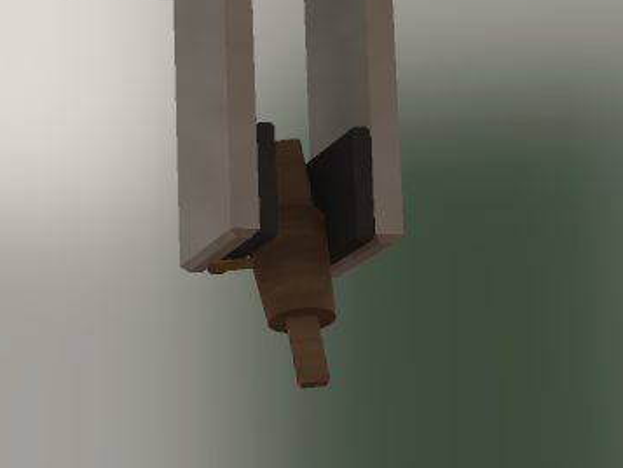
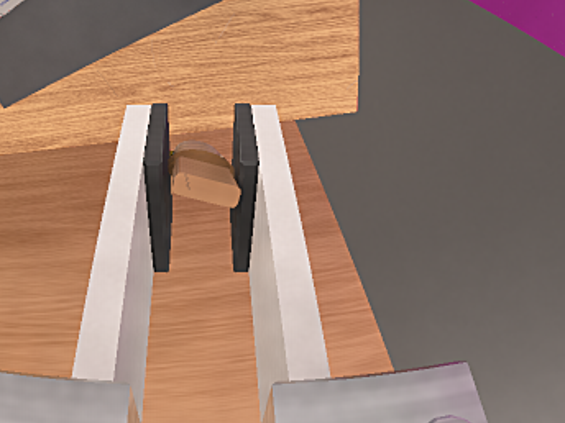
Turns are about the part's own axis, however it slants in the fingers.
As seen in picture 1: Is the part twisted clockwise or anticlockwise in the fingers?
Anticlockwise
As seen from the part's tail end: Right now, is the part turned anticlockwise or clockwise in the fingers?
Clockwise
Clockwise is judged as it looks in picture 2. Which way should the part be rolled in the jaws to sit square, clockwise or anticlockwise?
Anticlockwise
